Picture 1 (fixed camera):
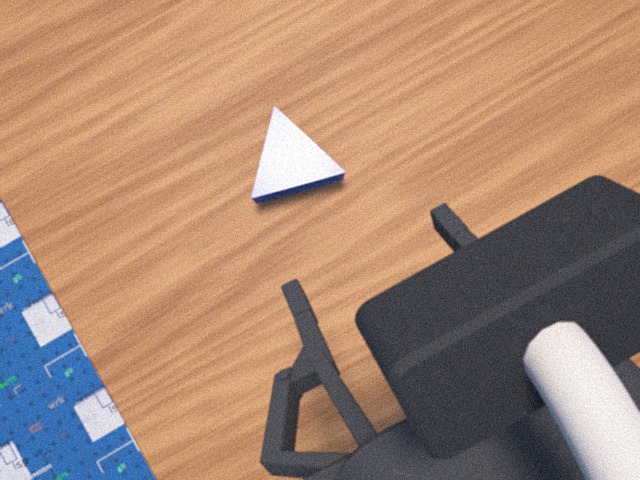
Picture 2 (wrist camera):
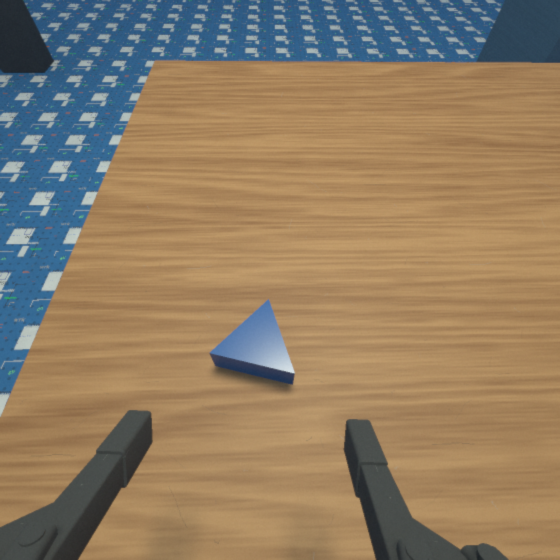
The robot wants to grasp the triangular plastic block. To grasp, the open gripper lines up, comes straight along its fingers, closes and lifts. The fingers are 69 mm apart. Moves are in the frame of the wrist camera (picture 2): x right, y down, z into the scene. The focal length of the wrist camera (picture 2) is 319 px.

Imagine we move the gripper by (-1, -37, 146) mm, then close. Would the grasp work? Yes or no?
No
